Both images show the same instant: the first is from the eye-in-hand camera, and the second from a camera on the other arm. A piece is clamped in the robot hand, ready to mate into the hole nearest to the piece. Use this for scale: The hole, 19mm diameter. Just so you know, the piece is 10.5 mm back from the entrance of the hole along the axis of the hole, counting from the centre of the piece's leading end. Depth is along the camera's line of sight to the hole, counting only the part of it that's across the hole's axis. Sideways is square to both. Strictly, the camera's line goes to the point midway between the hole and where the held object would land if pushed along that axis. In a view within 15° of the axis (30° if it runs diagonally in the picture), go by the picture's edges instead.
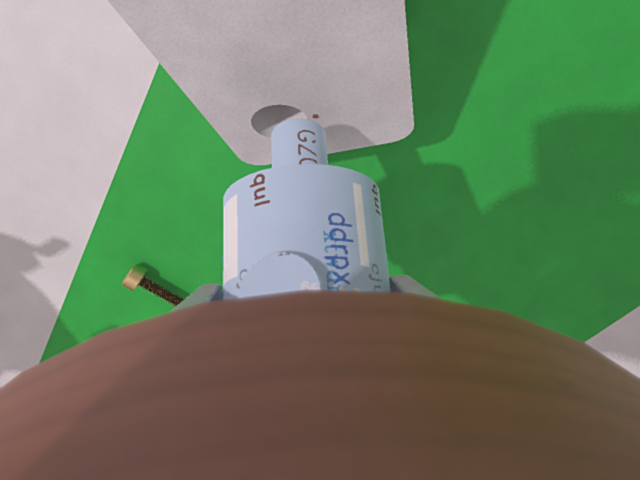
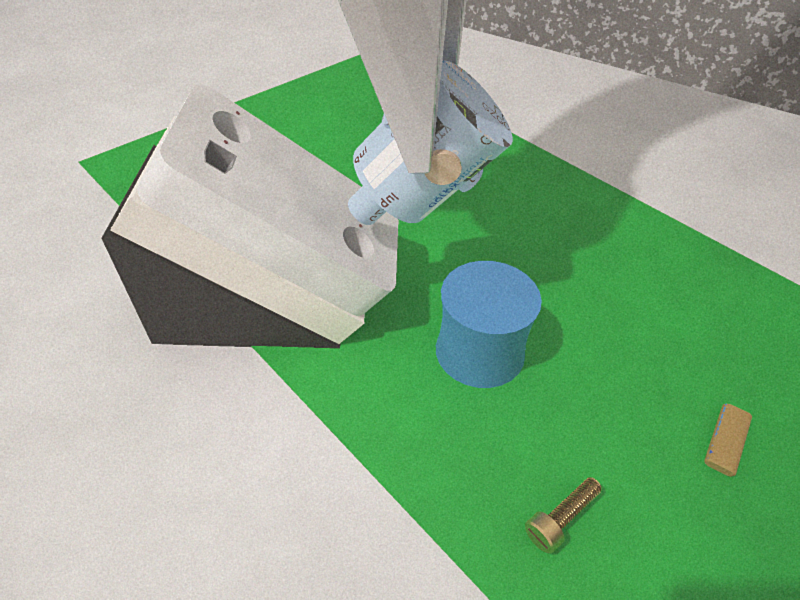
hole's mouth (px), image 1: (279, 122)
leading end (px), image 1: (298, 133)
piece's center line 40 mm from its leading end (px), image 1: (305, 259)
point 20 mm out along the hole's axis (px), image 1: (281, 176)
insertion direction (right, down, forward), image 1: [-0.05, -0.94, 0.35]
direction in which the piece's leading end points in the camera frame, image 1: [-0.06, -0.95, 0.31]
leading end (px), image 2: (361, 211)
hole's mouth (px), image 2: (358, 242)
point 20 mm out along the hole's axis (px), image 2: (383, 218)
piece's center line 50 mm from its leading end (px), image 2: (431, 145)
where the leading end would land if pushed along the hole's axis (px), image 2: (348, 224)
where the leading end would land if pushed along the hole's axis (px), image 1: (297, 105)

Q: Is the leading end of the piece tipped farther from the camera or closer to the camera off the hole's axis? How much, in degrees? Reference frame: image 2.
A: closer, 1°

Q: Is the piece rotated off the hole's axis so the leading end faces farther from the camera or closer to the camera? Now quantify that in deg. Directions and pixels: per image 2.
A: closer, 1°

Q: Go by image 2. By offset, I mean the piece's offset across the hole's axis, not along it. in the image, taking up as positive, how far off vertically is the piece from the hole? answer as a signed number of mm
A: +9.8 mm

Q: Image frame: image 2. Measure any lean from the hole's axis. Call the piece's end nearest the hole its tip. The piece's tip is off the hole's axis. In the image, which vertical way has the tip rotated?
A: Up

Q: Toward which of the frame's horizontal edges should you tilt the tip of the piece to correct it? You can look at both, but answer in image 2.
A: Toward the bottom edge

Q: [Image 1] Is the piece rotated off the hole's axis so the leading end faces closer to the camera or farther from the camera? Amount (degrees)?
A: closer, 2°

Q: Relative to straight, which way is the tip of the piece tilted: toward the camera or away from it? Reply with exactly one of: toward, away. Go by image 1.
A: toward
